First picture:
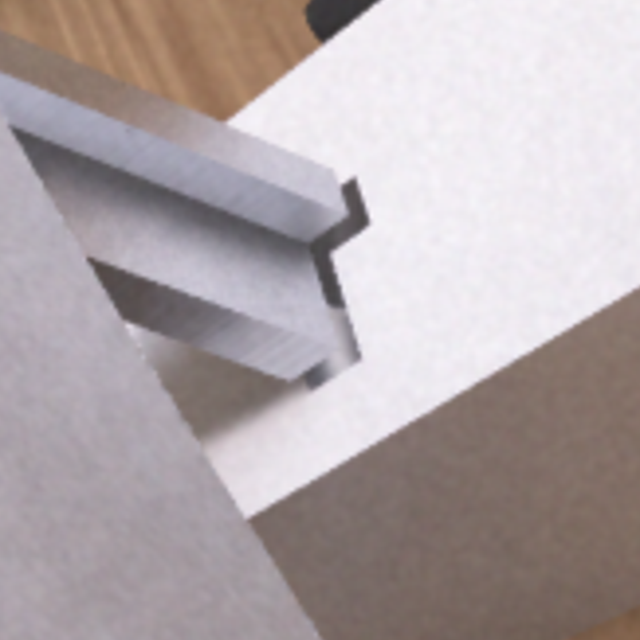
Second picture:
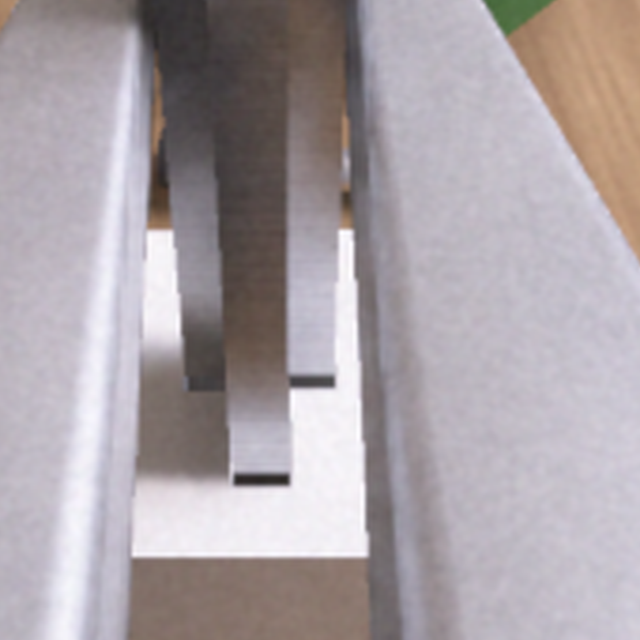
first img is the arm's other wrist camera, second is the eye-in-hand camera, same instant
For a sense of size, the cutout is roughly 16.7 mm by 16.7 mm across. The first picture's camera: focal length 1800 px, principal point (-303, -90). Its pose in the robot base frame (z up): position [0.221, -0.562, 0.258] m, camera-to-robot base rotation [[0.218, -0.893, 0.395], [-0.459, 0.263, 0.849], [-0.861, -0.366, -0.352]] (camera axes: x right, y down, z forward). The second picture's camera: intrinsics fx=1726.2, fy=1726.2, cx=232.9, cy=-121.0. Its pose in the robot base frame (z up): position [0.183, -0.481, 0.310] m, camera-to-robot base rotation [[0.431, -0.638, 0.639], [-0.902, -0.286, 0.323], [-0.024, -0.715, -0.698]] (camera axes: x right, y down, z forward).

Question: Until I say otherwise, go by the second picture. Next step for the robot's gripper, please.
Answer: It's lined up and straight, so push it straight in.
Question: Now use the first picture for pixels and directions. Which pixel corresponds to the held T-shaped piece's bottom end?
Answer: (295, 288)
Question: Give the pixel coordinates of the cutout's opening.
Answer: (312, 296)
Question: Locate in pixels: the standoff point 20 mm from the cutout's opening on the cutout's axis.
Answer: (141, 229)
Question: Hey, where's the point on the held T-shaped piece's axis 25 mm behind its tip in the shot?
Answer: (77, 205)
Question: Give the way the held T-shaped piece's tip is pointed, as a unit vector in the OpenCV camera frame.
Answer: [0.86, 0.36, 0.36]
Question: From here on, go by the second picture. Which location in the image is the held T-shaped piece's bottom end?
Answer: (259, 402)
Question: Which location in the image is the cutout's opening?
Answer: (260, 413)
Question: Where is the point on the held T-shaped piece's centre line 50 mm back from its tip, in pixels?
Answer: (252, 114)
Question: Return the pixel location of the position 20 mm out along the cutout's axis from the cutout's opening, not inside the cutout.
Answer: (257, 313)
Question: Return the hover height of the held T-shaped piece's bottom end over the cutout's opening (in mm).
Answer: 2.1 mm
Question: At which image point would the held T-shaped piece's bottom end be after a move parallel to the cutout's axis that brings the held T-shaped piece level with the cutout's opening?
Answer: (260, 412)
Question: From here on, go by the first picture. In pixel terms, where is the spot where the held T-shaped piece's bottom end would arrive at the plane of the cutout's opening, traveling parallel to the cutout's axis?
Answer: (312, 295)
